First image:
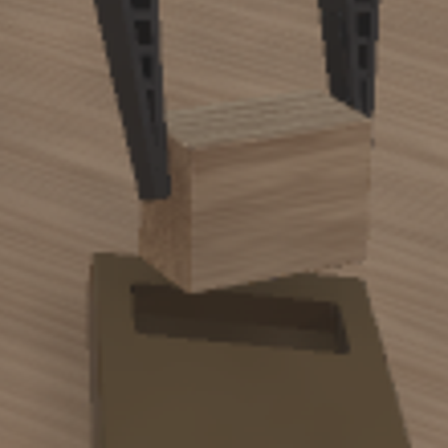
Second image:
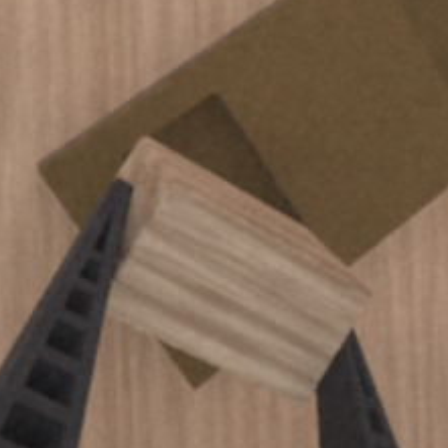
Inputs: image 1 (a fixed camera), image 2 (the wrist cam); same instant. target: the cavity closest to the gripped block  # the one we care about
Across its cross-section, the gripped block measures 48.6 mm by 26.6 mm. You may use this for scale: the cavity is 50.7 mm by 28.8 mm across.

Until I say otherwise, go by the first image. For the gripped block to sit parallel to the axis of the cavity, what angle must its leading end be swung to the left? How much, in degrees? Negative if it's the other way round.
6
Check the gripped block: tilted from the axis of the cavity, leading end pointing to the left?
no
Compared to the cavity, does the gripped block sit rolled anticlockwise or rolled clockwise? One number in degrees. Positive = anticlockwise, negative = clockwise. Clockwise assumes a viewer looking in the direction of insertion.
24
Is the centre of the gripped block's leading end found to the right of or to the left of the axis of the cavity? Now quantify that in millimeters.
right, 1.1 mm
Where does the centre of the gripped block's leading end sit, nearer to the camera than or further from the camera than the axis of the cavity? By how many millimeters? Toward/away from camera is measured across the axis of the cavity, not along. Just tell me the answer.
further, 9.3 mm
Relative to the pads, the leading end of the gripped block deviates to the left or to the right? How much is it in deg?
right, 5°
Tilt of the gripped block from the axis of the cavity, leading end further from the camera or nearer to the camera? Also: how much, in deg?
nearer, 1°
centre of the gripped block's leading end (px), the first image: (252, 258)
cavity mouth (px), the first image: (239, 317)
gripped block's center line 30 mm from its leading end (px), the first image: (257, 136)
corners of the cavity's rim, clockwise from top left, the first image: (130, 282), (338, 302), (352, 355), (134, 333)
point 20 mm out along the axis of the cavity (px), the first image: (251, 236)
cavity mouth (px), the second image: (224, 205)
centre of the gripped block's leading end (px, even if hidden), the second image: (198, 232)
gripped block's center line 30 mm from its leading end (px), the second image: (235, 289)
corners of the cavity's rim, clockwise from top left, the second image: (119, 157), (216, 89), (322, 250), (232, 321)
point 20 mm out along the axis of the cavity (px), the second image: (245, 226)
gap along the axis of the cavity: 11.0 mm
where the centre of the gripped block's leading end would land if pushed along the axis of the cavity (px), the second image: (189, 220)
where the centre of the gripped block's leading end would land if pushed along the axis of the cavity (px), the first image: (246, 302)
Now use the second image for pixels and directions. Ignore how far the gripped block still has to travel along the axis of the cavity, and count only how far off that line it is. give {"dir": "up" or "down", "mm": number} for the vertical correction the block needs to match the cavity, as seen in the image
{"dir": "up", "mm": 3.0}
